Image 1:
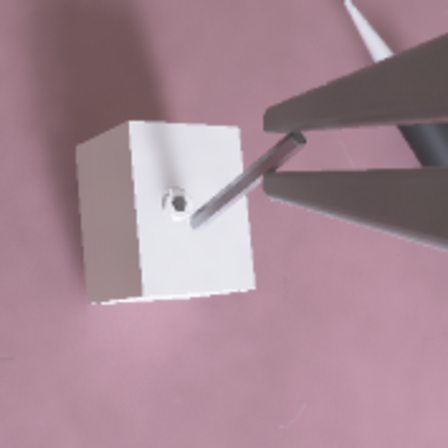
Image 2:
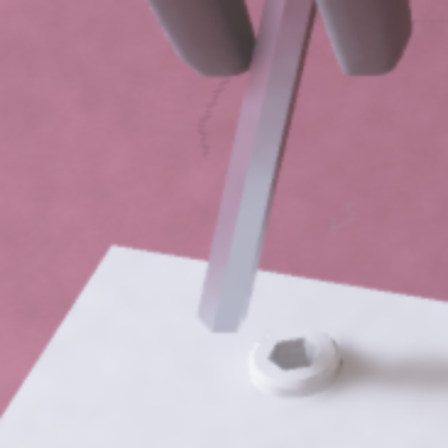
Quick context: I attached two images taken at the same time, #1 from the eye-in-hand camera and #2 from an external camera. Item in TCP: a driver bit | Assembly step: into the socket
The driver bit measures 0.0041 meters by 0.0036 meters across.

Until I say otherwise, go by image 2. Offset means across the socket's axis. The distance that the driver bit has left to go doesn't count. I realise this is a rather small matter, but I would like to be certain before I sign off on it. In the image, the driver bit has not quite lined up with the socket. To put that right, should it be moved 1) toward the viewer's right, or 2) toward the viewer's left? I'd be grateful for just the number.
1
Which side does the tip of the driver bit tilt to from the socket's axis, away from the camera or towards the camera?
away
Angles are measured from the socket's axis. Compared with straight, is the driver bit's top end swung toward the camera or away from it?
The top end is swung toward the camera.
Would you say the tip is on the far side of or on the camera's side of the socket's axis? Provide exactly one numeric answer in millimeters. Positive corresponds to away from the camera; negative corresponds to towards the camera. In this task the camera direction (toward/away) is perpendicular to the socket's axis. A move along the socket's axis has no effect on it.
1.3
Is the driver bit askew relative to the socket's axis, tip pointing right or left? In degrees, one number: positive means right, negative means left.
-14.8
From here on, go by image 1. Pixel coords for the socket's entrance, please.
(179, 203)
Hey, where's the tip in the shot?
(195, 223)
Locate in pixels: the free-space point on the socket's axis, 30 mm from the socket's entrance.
(261, 178)
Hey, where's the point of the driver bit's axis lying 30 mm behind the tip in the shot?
(273, 159)
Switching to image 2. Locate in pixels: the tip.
(221, 318)
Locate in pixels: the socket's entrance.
(293, 354)
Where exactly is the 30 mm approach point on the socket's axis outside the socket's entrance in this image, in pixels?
(250, 50)
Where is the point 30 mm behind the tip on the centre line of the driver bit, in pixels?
(281, 48)
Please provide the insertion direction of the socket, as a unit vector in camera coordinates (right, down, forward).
[0.07, 0.71, 0.71]
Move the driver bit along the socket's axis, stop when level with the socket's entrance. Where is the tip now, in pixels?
(226, 353)
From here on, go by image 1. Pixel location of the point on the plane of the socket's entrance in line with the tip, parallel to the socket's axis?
(186, 226)
